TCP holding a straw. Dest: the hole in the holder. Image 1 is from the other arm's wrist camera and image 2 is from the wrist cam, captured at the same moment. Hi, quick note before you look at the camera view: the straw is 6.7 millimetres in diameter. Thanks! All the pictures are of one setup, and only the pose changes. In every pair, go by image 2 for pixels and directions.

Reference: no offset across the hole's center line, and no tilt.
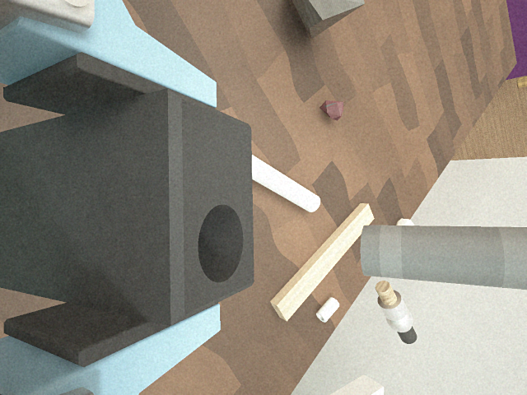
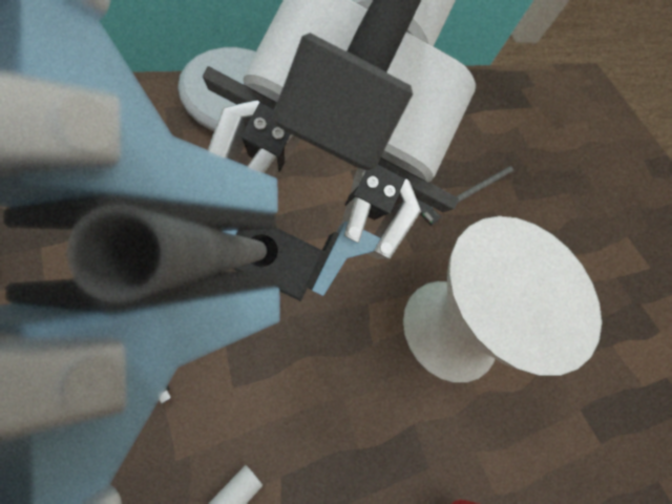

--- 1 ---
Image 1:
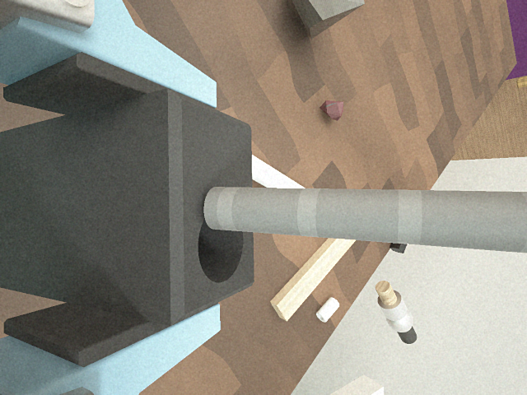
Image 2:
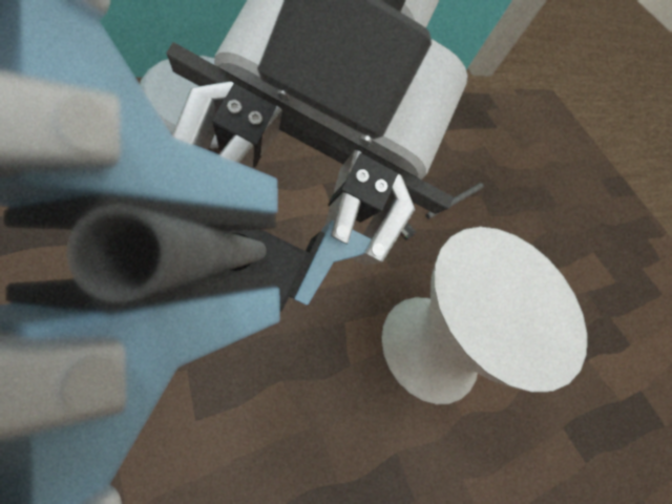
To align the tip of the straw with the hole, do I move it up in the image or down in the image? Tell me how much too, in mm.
0 mm

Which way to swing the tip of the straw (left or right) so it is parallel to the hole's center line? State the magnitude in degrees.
Left, 5.2°
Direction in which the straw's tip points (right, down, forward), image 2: [-0.11, 0.00, 0.99]
